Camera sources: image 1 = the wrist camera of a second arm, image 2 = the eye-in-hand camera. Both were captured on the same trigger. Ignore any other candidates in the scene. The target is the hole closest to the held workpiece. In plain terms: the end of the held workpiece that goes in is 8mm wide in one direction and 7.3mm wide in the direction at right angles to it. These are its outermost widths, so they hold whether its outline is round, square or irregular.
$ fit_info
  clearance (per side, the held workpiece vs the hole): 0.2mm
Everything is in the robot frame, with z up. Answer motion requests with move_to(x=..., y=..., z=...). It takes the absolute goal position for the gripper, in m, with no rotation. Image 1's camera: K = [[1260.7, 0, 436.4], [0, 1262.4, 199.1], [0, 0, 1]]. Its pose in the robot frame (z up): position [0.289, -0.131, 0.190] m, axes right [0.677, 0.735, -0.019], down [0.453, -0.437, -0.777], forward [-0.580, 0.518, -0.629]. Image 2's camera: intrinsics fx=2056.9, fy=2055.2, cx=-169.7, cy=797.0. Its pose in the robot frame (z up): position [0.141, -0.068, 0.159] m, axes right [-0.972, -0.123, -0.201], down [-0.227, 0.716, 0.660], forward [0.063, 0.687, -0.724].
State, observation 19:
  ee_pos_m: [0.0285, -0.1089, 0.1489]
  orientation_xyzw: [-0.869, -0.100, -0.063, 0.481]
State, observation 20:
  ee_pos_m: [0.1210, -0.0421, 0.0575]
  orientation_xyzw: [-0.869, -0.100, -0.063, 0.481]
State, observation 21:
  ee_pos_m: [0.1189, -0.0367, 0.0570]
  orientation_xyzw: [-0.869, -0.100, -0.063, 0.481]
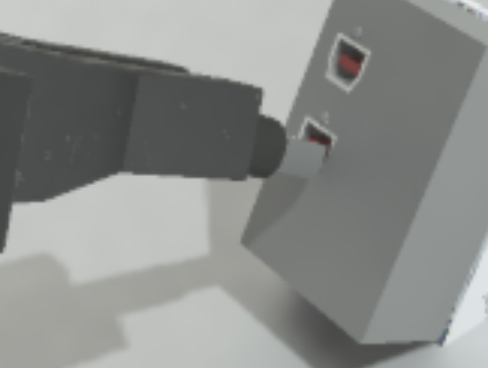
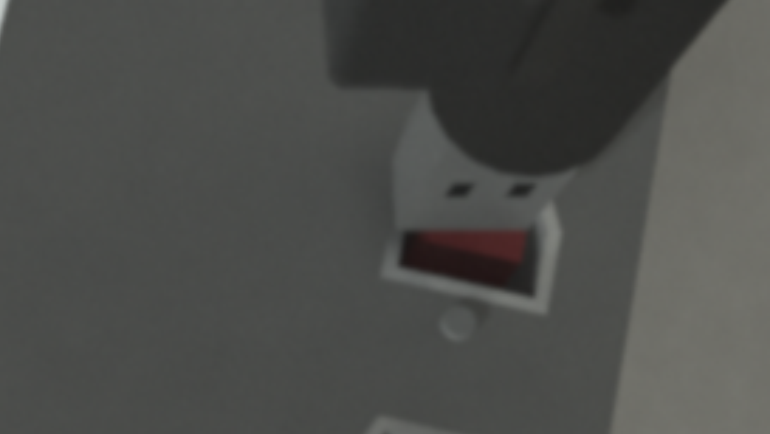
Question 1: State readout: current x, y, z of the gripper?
[0.1189, -0.0367, 0.0570]

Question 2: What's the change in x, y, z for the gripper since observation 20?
[-0.0021, 0.0054, -0.0005]

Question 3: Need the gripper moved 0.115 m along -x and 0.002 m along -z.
move_to(x=0.0039, y=-0.0367, z=0.0550)
